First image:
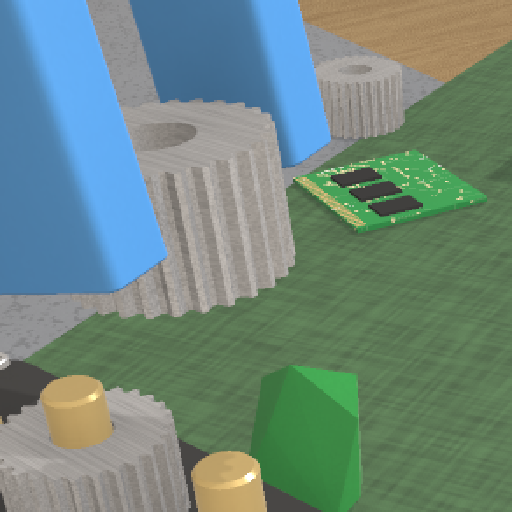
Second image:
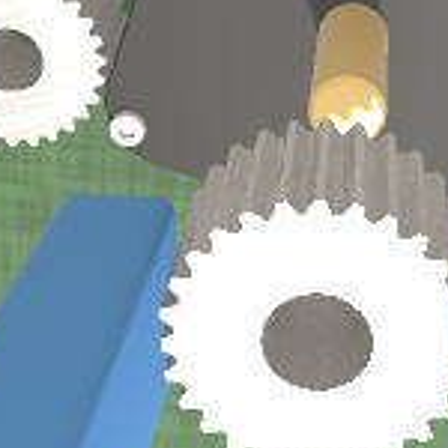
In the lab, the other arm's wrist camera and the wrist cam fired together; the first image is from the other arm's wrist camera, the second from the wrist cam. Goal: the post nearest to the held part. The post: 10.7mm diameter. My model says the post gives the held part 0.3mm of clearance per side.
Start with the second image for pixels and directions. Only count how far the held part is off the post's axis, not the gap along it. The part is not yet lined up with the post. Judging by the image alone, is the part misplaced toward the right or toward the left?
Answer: Toward the left
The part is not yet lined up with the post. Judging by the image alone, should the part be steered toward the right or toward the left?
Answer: Toward the right
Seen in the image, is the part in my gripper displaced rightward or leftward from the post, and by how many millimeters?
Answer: Leftward, 1.3 mm
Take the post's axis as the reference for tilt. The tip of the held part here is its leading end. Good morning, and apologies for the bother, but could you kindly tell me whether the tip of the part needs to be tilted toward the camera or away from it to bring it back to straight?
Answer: Toward
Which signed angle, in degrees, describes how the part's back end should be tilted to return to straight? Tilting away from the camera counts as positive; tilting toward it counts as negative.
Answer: +2.5°
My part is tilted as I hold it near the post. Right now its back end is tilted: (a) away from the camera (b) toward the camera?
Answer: b
